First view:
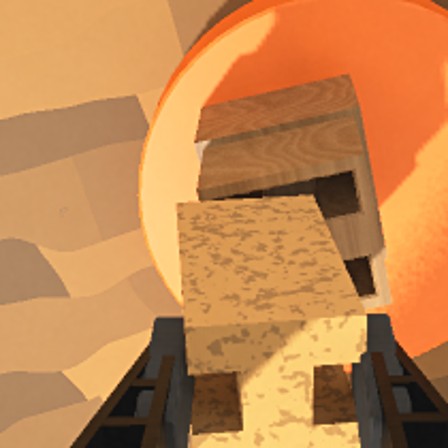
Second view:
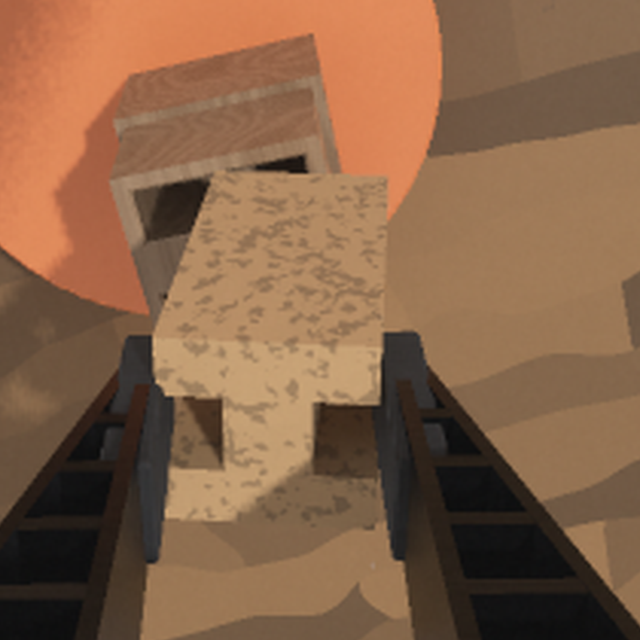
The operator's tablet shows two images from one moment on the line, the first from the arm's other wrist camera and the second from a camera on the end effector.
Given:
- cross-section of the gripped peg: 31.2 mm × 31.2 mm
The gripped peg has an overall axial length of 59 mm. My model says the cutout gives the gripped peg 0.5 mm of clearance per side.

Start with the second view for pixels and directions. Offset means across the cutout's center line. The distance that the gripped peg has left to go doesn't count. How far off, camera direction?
1.6 mm too close to the camera.
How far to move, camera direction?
1.6 mm away from the camera.
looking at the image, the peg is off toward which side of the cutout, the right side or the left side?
the right side
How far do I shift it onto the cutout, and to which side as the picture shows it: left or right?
12.0 mm to the left
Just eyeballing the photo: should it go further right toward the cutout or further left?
It should go further left.
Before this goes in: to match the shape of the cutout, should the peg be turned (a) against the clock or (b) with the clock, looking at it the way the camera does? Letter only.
a
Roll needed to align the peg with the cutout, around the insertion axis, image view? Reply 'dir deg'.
ccw 12
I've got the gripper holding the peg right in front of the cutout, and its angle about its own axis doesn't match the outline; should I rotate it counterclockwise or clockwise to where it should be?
Rotate it 12° counterclockwise.
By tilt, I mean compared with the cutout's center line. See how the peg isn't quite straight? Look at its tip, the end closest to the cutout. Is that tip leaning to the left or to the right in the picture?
Right
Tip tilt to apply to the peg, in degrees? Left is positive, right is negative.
+6°
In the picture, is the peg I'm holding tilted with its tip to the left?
No
